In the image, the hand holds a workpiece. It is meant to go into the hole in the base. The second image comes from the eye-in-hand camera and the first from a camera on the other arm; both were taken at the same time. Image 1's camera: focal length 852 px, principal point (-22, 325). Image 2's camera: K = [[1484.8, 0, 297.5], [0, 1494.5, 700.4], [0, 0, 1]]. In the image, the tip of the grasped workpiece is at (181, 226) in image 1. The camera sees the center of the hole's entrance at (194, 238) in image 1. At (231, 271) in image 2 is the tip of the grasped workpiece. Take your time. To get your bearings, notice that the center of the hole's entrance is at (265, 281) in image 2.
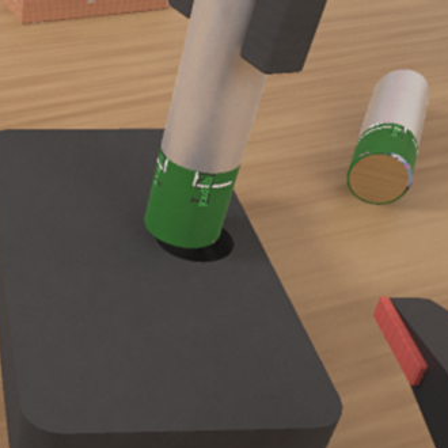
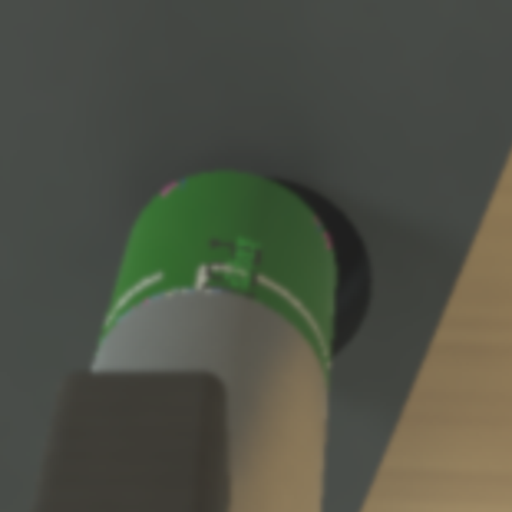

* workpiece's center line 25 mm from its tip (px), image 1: (206, 134)
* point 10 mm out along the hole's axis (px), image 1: (202, 204)
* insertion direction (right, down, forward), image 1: [-0.03, 0.75, 0.66]
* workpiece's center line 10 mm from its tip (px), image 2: (221, 329)
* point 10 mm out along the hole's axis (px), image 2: (254, 336)
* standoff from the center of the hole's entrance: 2.7 mm
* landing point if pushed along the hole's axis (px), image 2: (234, 257)
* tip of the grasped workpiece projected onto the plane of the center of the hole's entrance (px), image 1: (179, 235)
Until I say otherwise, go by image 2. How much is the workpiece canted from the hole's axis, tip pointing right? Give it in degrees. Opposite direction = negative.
-1.8
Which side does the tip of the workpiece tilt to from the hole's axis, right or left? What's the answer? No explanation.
left
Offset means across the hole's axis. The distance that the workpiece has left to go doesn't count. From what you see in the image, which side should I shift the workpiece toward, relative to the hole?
The right
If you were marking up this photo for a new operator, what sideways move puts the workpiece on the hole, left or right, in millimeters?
Right, 3.2 mm
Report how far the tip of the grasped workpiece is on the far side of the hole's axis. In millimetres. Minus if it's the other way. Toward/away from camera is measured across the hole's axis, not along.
-1.5
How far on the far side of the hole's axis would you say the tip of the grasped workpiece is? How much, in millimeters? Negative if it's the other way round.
-1.5
